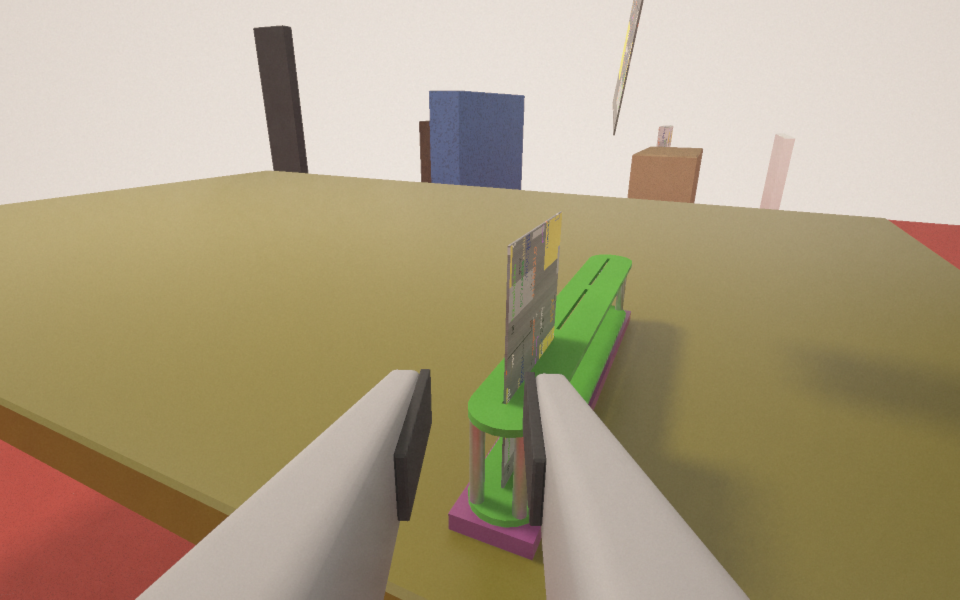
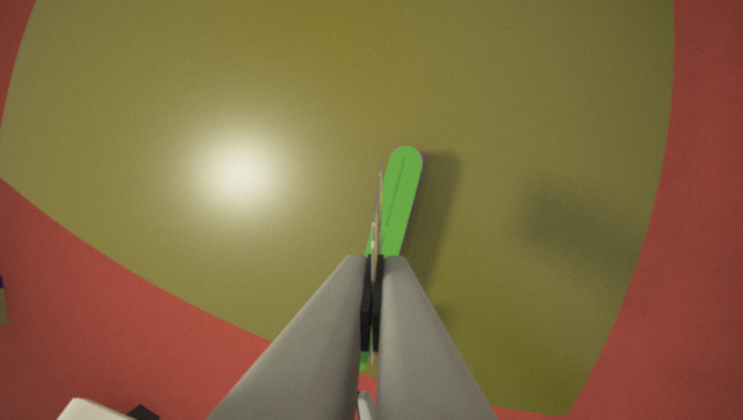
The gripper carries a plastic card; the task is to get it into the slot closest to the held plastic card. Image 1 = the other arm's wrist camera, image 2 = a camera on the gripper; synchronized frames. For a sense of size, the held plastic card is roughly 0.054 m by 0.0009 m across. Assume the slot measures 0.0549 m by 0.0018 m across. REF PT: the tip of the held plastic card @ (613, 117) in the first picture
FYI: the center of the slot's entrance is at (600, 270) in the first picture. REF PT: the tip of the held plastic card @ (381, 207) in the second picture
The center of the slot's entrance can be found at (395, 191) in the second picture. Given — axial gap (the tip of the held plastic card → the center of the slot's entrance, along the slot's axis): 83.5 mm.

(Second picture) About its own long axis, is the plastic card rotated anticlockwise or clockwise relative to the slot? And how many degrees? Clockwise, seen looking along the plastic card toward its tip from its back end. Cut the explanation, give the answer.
Anticlockwise, 13°
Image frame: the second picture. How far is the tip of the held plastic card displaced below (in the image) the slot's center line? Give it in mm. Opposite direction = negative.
6.1
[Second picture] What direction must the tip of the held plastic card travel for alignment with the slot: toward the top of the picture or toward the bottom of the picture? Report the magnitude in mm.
Up, 6.1 mm
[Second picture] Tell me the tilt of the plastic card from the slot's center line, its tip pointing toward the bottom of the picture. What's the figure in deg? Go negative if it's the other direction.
-16
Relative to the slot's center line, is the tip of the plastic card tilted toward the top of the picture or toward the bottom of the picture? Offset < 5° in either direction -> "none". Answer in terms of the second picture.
Up
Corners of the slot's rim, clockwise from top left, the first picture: (607, 258), (610, 258), (591, 284), (588, 284)
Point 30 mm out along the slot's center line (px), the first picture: (605, 219)
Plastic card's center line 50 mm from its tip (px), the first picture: (637, 3)
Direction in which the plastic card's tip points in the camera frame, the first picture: [-0.04, 0.78, 0.62]
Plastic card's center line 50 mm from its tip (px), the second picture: (377, 251)
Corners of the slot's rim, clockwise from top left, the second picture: (403, 158), (405, 158), (388, 225), (386, 224)
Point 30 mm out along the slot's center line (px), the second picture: (392, 193)
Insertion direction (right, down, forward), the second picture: [0.13, -0.07, 0.99]
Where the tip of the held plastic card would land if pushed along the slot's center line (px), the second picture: (393, 199)
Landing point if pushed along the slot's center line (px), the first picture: (598, 273)
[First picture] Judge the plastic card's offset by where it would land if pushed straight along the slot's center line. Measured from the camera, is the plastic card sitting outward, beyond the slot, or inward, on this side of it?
Inward
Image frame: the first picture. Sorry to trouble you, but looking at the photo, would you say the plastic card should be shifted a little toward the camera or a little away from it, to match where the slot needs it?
away
